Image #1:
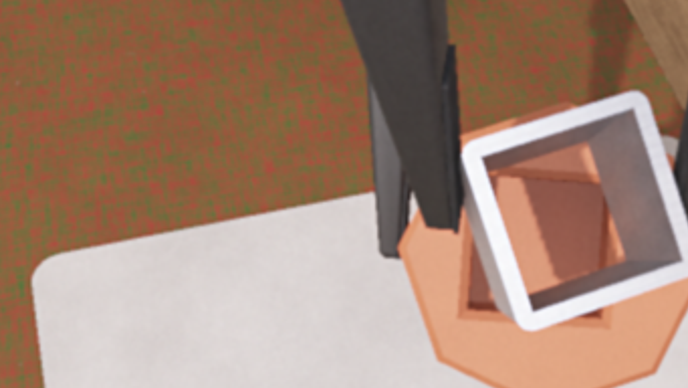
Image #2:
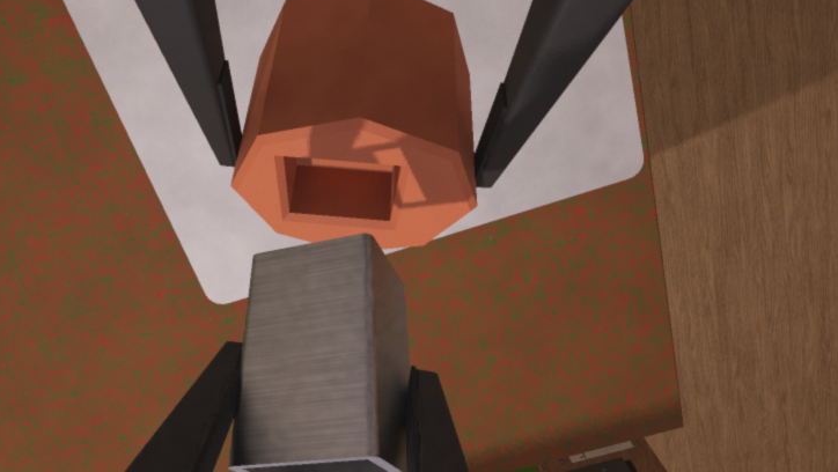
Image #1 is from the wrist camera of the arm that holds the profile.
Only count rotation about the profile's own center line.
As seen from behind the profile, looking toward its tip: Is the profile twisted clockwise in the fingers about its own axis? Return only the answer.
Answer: no
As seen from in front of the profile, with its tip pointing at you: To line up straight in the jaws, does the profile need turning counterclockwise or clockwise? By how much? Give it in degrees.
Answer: 22.9 deg counterclockwise
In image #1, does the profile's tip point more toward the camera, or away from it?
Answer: away
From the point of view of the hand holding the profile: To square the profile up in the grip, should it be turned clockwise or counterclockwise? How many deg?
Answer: 22.9 deg clockwise
